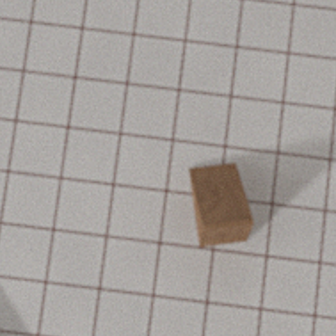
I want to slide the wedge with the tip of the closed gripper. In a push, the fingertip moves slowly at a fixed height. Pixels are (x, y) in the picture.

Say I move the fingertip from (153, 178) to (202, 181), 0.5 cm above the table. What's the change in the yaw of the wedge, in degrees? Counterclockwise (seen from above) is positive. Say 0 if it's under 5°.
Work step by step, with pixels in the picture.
In the picture, it goes mostly right.
The center of mass is at (220, 210). Projected to the push's height, it's at (219, 214).
The push's line passes above the center of mass.
Pushing right, above the center of mass, turns it clockwise.
Answer: -35
